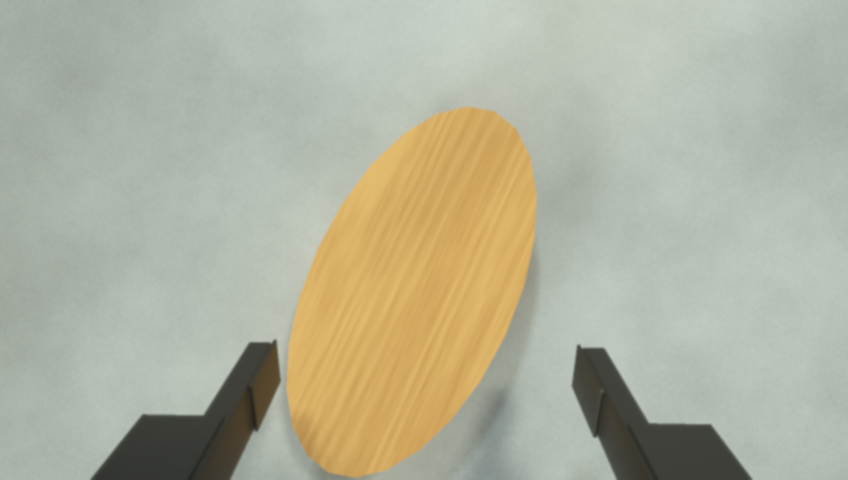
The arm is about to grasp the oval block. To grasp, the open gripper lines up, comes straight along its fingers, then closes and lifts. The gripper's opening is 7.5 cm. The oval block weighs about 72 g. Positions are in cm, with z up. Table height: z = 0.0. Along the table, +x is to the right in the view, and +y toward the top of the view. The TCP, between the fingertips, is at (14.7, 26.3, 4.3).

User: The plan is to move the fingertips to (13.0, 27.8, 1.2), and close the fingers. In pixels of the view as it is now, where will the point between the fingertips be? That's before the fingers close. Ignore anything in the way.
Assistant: (371, 293)

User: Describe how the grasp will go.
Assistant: A finger hits the oval block on the way in.
